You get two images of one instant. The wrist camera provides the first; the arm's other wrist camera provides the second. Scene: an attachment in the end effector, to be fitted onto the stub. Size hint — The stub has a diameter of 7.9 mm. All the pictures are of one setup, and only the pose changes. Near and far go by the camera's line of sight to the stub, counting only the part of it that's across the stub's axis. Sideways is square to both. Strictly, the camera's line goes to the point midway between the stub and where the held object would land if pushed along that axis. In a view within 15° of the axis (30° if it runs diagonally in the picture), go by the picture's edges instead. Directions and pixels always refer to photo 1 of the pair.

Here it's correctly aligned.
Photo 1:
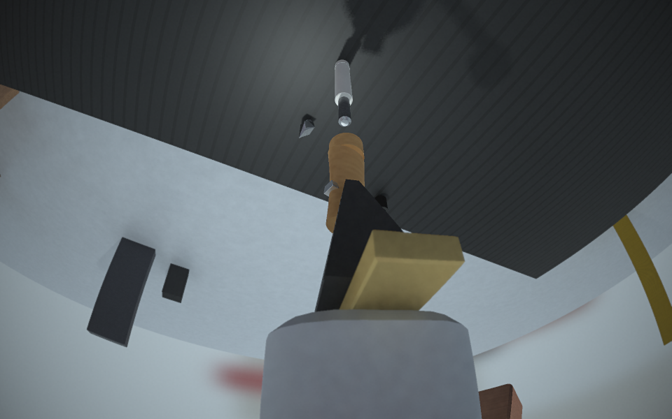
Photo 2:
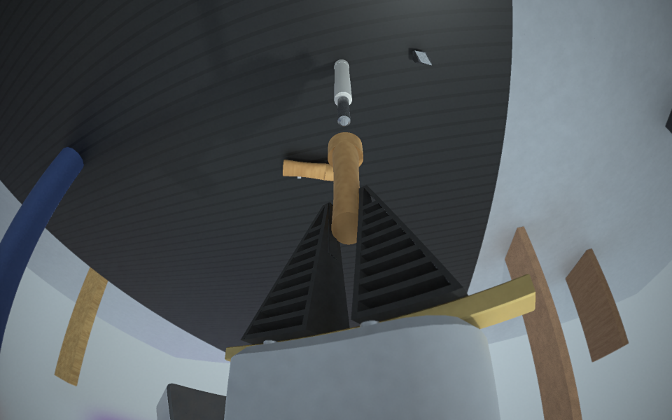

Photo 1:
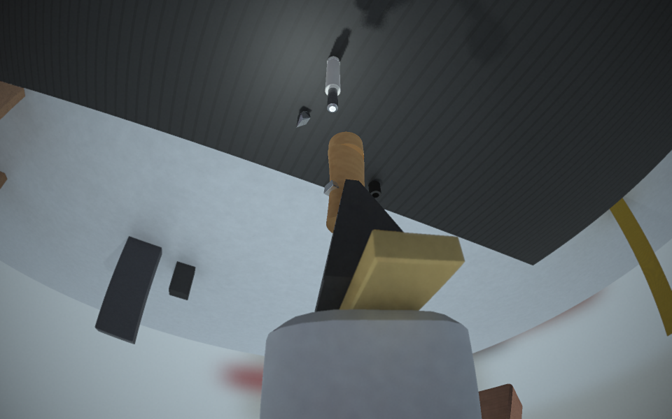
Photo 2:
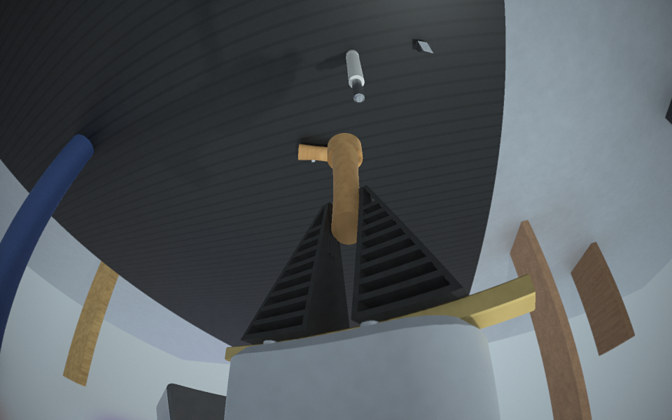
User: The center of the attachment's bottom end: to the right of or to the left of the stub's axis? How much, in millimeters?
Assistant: Right, 8 mm

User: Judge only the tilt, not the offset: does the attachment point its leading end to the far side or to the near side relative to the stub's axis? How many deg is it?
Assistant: 0 degrees

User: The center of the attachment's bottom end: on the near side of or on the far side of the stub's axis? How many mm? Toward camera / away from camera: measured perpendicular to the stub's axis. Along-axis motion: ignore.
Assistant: Near side, 9 mm

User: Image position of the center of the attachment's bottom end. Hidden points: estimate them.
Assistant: [345, 145]

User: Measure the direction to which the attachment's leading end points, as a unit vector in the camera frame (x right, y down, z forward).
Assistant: [0.00, -0.76, 0.65]

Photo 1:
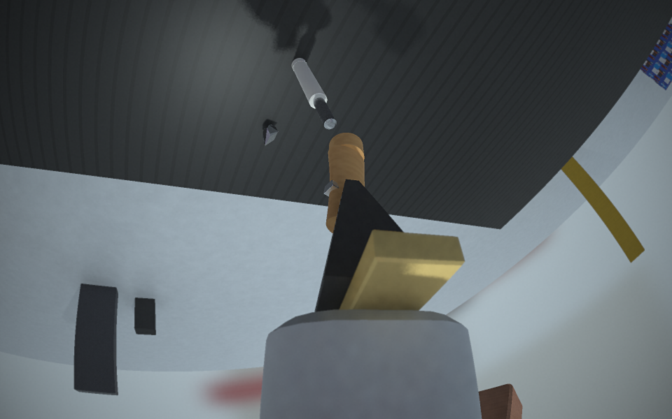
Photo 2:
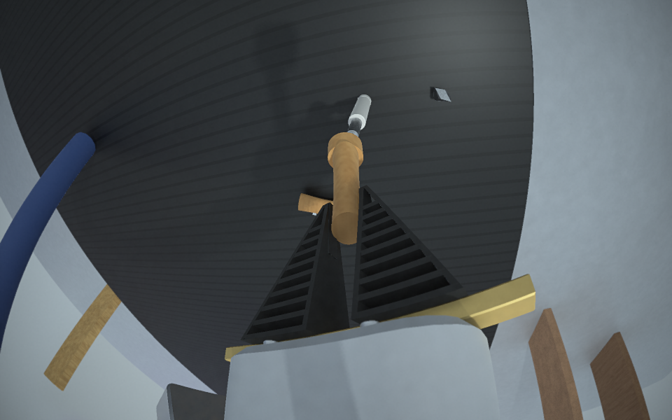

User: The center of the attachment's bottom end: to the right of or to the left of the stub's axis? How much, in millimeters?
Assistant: Right, 2 mm

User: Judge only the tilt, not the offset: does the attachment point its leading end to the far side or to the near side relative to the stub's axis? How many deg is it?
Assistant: Far side, 9 degrees

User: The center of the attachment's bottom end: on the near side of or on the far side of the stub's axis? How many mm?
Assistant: Far side, 1 mm

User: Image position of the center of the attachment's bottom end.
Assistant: [345, 146]

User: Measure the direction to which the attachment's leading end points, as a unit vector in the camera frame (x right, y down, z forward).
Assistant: [0.00, -0.75, 0.66]

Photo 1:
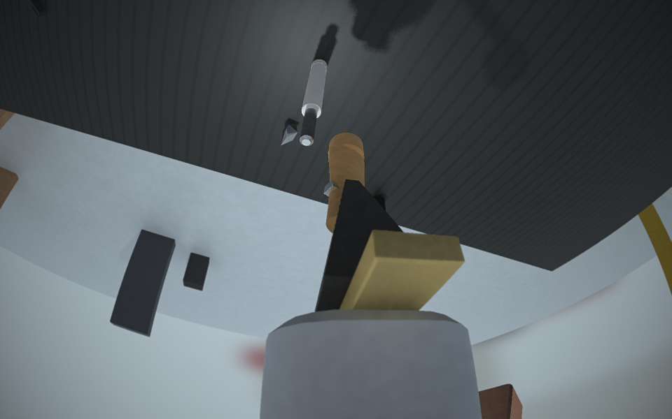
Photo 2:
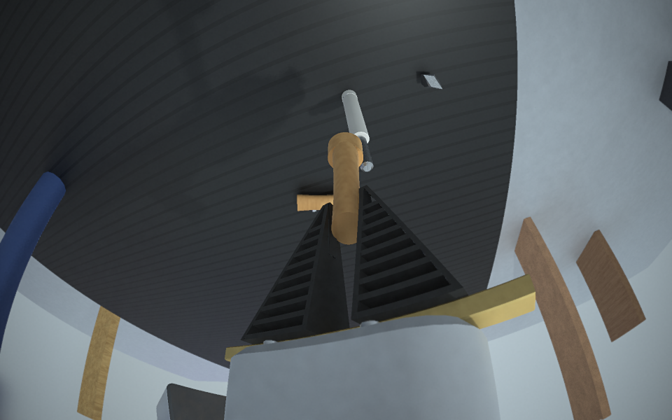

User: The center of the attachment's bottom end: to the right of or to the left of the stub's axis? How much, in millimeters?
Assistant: Right, 22 mm

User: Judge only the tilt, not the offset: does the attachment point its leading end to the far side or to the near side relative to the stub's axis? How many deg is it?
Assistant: Far side, 4 degrees

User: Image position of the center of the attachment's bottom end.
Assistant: [345, 146]

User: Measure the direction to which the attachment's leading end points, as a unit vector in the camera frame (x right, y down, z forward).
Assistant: [0.00, -0.75, 0.66]
